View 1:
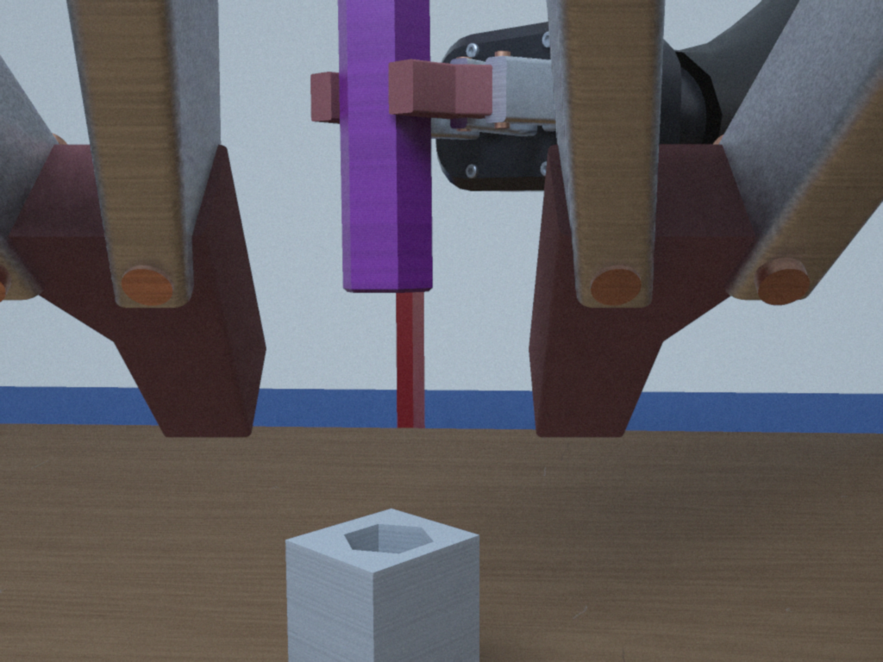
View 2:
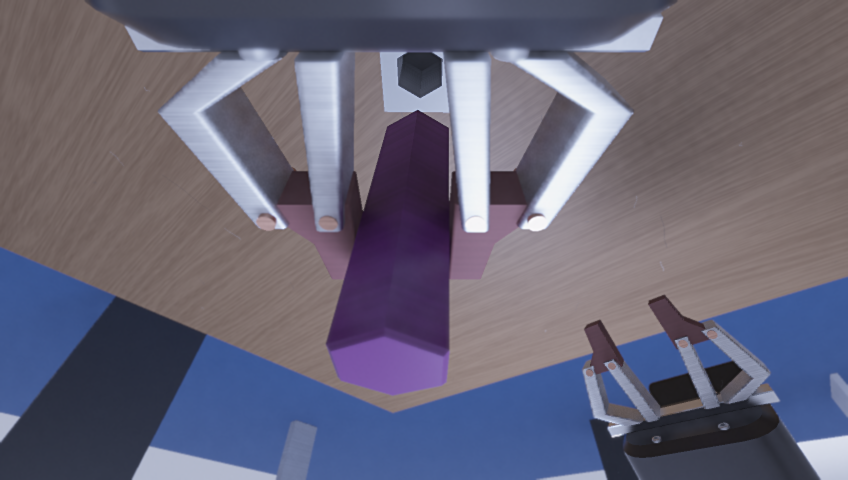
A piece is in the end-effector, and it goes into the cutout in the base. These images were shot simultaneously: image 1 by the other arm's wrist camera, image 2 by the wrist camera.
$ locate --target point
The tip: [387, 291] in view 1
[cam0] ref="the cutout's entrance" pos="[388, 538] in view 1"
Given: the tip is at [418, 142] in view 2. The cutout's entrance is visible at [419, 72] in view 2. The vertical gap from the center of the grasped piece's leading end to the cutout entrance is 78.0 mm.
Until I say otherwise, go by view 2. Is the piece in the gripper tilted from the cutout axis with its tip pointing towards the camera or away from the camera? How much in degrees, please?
1 degree away
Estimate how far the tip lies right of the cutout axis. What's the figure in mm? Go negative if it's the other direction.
1.6
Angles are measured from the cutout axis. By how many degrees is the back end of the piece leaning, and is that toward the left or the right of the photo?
2°, toward the left.
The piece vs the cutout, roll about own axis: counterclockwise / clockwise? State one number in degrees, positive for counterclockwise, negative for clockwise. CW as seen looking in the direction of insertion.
0
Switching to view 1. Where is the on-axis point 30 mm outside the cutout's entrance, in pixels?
[387, 445]
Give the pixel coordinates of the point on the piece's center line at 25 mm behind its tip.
[386, 209]
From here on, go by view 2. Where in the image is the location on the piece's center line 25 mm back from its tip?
[414, 175]
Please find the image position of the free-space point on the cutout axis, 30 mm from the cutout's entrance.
[418, 93]
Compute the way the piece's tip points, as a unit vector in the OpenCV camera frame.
[0.05, -0.69, 0.73]
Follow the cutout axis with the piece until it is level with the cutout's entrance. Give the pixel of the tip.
[422, 73]
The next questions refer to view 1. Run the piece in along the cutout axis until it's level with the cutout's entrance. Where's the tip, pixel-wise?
[390, 539]
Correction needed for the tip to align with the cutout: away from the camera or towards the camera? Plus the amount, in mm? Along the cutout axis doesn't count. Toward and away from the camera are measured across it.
1.6 mm away
